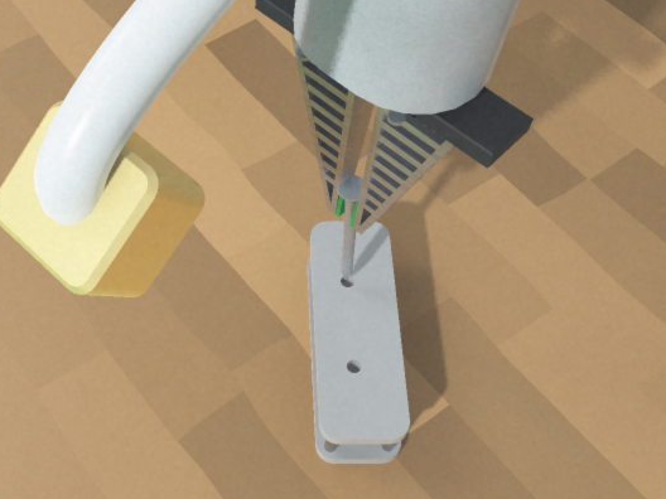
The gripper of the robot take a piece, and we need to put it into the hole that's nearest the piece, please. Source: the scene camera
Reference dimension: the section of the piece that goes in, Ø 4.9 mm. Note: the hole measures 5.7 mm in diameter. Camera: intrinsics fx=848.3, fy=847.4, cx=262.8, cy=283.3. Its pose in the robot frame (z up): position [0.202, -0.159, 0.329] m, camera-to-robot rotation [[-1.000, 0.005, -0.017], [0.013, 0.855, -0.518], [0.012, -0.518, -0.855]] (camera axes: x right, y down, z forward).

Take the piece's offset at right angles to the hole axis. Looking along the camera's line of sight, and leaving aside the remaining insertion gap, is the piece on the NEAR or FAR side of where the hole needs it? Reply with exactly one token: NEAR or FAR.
NEAR

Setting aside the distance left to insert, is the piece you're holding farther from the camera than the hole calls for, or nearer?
Nearer

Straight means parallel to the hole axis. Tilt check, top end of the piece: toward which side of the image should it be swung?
Right

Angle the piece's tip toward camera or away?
toward

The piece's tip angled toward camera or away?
away

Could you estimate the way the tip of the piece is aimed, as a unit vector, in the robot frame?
[-0.06, -0.02, -1.00]

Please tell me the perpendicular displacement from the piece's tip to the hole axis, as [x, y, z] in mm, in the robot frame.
[-1.1, -1.1, 0.0]

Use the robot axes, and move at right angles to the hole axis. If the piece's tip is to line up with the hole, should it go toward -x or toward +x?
-x

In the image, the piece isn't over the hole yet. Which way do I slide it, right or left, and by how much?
Right, 0.8 mm

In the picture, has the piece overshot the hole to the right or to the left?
It has overshot to the left.
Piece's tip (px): [345, 279]
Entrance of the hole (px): [347, 281]
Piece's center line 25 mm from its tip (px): [348, 246]
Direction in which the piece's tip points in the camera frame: [0.05, 0.50, 0.86]
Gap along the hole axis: 3.4 mm
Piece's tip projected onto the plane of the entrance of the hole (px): [345, 283]
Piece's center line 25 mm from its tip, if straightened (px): [352, 245]
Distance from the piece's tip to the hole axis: 1.5 mm
